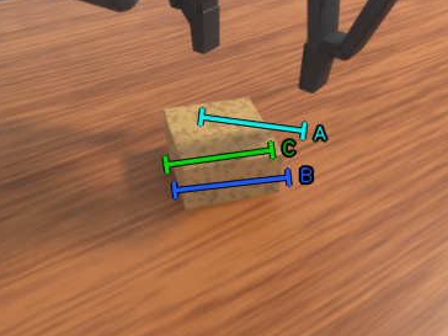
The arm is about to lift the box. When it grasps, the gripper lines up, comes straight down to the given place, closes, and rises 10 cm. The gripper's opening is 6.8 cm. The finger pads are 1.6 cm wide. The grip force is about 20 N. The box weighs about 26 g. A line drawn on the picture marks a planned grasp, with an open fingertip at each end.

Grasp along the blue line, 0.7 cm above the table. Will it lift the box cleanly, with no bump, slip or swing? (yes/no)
yes
